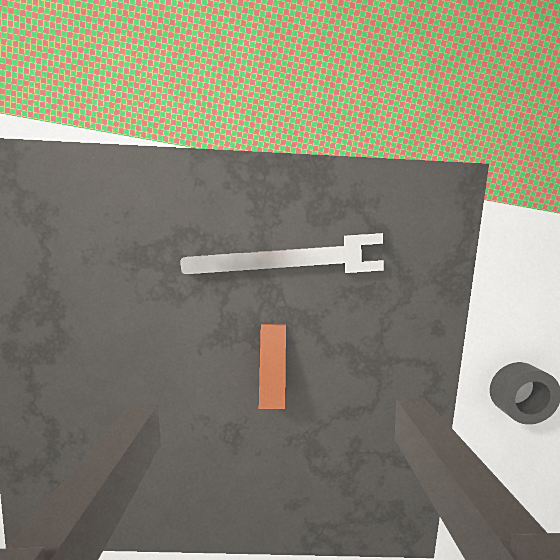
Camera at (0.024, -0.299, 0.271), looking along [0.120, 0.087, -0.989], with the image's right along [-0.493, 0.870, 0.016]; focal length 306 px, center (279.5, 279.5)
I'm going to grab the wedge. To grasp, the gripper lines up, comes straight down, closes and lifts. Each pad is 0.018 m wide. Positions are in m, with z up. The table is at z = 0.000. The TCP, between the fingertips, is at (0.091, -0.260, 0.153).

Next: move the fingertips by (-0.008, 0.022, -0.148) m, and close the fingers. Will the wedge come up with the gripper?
No
